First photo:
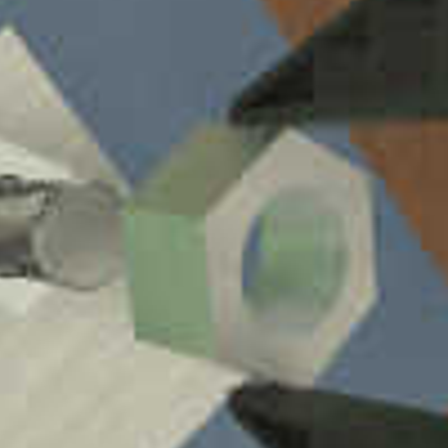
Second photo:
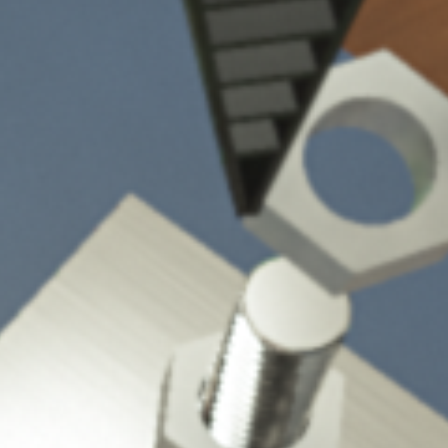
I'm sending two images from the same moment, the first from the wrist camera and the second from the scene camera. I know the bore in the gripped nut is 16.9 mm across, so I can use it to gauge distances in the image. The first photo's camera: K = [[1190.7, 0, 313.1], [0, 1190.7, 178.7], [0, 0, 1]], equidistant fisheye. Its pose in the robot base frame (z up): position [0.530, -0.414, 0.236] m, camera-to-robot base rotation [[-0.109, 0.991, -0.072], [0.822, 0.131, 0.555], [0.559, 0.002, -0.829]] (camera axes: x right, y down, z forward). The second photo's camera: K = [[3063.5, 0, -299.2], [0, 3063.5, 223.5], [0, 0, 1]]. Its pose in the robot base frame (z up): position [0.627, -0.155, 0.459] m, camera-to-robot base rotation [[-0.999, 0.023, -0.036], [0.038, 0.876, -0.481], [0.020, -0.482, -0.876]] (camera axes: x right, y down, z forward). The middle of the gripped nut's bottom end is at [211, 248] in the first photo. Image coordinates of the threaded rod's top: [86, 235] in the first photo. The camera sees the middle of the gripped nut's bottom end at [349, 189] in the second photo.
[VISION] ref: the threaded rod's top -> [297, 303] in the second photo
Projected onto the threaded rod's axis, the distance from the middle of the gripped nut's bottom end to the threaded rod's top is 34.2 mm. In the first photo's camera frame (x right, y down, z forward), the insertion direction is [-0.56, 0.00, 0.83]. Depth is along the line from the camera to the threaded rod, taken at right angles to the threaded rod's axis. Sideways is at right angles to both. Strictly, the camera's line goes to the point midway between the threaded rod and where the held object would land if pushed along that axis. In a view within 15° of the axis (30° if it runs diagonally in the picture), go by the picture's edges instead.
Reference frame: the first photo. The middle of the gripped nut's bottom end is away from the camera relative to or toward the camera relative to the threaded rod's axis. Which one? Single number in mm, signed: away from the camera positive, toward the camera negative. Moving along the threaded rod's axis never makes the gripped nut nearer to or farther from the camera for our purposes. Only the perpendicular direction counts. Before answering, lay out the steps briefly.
The first photo: leading end at [211, 248], threaded rod at [86, 235]
The second photo: leading end at [349, 189], threaded rod at [297, 303]
Let g be the gap along the axis, d the offset away from the first photo's camera, and s the offset downward in the first photo
s ≈ -0.1 mm
In the first photo it looks 14.5 mm out along the axis: 0.39 g + 0.92 d = 14.5
In the second photo it looks 16.1 mm out along the axis: 0.5 g - 0.77 d - 0.4 s = 16.1
Solving: g = 34.1 mm, d = 1.3 mm
Answer: 1.3

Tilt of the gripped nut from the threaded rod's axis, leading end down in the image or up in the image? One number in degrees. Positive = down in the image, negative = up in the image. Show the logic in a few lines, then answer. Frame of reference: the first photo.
Leading end at [211, 248]
10 mm back along its center line: [273, 258]
If it were straight, that would be at [256, 253]
The difference has a component of 3.8 px down in the image
At about 9.17 px/mm, that's 3.8 / 9.17 = 0.4 mm
Its tail end leans asin(0.4 / 10) = 2° that way, so its leading end points up in the image
Answer: -2

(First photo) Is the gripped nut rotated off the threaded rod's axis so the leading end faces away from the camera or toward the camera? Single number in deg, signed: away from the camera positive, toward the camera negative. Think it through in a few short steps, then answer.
If it were straight, the gripped nut would be seen about 29° from end-on
It's seen about 43° from end-on
Its tail end leans 43 - 29 = 14° away from the camera, so its leading end points toward the camera
Answer: -14
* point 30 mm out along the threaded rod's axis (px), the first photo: [186, 246]
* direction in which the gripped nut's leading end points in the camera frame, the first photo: [-0.74, -0.07, 0.67]
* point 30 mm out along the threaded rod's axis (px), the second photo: [340, 197]
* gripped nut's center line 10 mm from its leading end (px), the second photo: [364, 168]
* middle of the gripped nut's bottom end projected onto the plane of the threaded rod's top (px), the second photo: [298, 310]
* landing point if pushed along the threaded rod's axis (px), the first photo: [93, 235]
